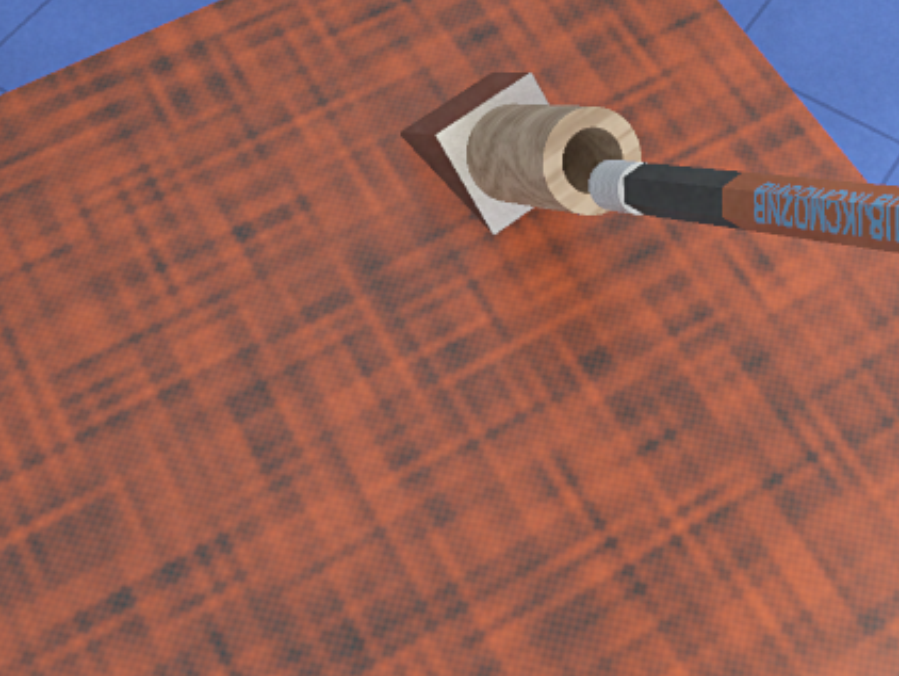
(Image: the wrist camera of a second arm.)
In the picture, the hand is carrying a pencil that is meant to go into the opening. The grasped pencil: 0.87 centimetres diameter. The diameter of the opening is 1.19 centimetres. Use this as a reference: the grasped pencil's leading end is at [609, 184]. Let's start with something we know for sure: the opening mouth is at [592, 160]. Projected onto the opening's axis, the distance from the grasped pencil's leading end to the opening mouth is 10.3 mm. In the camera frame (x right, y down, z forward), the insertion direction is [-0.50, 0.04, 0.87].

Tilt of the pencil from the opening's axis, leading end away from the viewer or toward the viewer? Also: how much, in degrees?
0.0°
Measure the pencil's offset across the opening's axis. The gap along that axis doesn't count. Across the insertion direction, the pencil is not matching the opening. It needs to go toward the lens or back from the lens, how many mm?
Back from the lens, 1 mm.
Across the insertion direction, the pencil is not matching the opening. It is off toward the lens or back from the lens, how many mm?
Toward the lens, 1 mm.
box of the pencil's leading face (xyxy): [591, 165, 626, 204]
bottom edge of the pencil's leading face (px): [607, 204]
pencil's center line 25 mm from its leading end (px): [677, 192]
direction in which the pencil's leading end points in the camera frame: [-0.50, 0.04, 0.87]
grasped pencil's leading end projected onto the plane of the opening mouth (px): [584, 181]
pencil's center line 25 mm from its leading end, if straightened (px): [677, 192]
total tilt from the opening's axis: 0.0°
